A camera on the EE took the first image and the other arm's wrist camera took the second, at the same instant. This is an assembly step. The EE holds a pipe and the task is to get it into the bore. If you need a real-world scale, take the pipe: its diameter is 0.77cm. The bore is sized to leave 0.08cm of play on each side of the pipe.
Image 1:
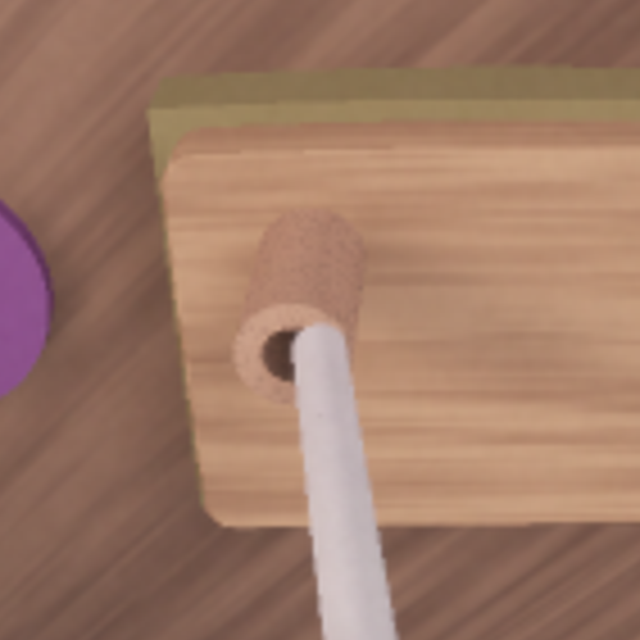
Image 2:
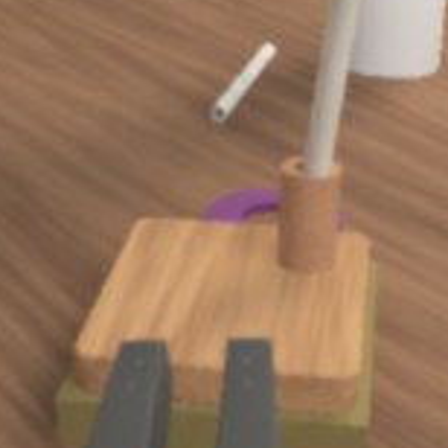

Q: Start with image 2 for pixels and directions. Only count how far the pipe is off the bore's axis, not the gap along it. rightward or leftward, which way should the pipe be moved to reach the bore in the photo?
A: leftward

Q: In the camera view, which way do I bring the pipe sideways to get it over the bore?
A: To the left

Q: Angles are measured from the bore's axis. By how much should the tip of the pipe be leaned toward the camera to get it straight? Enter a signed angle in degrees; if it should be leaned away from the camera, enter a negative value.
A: 9°

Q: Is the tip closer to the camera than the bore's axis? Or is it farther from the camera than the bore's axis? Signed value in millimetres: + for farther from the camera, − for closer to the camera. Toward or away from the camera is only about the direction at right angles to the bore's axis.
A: -4.1

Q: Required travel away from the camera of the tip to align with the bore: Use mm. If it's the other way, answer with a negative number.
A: 4.1

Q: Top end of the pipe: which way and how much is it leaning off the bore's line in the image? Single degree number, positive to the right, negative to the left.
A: 5°

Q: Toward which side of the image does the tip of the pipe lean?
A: Left
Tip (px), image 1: (319, 348)
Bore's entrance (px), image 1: (293, 355)
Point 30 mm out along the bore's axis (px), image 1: (271, 480)
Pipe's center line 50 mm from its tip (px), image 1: (345, 535)
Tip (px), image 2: (316, 170)
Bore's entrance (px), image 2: (311, 167)
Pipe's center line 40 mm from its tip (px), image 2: (337, 43)
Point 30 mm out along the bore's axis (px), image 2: (316, 67)
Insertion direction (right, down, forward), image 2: [-0.06, 0.84, 0.54]
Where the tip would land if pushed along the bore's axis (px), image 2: (315, 173)
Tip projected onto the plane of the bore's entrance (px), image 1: (319, 345)
